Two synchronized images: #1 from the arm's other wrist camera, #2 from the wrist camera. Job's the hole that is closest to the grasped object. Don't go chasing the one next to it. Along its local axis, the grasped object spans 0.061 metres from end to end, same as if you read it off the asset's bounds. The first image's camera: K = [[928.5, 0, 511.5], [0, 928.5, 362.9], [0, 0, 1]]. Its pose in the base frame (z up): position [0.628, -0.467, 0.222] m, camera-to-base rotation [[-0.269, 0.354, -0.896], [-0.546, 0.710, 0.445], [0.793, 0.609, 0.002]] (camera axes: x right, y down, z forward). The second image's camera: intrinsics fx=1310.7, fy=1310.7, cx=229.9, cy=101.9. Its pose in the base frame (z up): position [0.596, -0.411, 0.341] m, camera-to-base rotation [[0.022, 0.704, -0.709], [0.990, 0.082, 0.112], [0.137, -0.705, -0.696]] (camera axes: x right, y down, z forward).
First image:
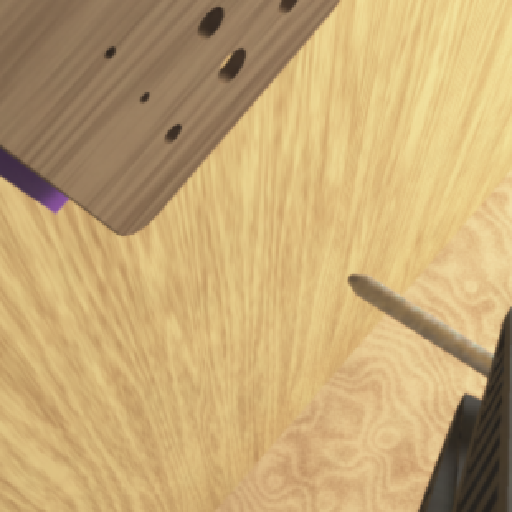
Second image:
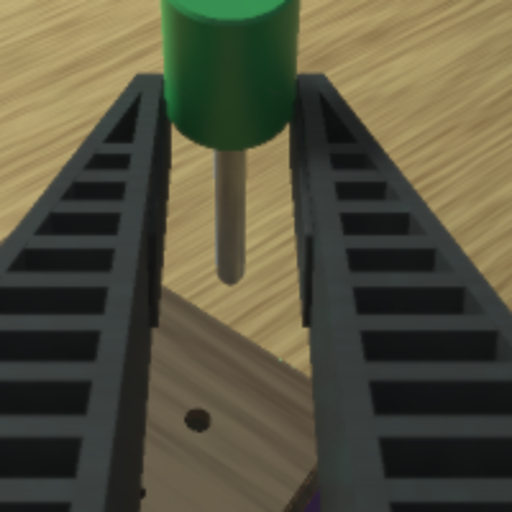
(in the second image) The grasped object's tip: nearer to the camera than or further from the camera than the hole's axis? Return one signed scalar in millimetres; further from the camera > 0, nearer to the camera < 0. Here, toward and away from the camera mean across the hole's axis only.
-3.0
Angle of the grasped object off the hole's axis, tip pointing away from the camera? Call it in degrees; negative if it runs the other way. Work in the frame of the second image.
5.6
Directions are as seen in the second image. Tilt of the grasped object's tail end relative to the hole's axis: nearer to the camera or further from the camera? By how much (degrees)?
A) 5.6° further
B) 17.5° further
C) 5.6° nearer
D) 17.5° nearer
C
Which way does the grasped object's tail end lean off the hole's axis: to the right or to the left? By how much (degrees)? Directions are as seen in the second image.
7.0° left
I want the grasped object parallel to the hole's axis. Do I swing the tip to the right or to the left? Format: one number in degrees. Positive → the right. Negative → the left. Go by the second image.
-7.0
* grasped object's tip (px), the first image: (350,277)
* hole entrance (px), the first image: (172,134)
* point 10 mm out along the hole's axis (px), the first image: (215,167)
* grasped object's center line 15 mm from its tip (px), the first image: (418,320)
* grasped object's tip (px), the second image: (230,280)
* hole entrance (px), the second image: (198,420)
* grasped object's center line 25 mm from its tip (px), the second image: (230,174)
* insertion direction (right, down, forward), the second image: [-0.14, 0.71, 0.70]
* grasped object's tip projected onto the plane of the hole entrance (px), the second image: (195,435)
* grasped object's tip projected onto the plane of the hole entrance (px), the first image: (163,134)
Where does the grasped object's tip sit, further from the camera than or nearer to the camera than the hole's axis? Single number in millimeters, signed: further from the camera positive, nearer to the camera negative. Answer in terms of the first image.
-2.8
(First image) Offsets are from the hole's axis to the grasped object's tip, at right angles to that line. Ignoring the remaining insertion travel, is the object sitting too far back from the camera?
No.
